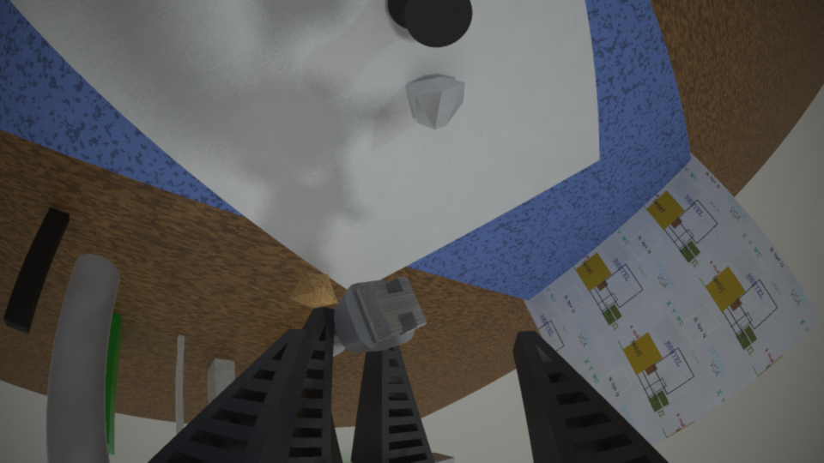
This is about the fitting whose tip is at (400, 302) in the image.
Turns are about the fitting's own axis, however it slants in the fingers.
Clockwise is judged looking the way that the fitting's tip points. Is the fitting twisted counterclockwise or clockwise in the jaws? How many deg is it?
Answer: clockwise, 19.8 degrees

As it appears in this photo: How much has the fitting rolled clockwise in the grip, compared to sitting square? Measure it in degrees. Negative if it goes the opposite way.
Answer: -19.8
